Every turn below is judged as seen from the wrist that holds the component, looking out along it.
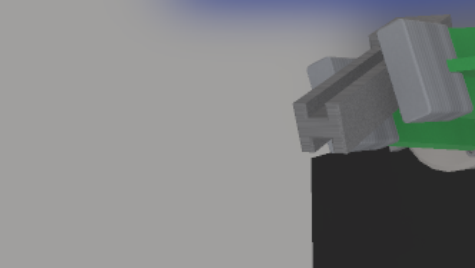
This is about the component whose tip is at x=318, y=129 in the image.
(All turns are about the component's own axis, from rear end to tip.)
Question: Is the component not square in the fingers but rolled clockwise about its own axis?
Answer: no

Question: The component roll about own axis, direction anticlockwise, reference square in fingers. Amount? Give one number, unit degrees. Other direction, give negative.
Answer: 22
